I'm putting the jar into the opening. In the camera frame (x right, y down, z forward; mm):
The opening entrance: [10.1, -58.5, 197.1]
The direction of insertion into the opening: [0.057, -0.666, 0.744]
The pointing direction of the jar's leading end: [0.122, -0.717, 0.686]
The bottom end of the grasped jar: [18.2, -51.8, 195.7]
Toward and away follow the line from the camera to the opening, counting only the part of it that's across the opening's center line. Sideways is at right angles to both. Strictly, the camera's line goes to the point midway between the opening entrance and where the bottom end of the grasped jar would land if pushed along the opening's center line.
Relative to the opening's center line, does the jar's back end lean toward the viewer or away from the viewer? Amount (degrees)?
4 degrees away
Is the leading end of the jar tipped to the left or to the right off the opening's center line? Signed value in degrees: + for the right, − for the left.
4
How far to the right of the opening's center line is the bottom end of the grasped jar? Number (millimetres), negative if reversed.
8.2
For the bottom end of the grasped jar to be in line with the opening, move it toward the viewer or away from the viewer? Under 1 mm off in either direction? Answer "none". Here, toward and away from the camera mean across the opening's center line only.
toward
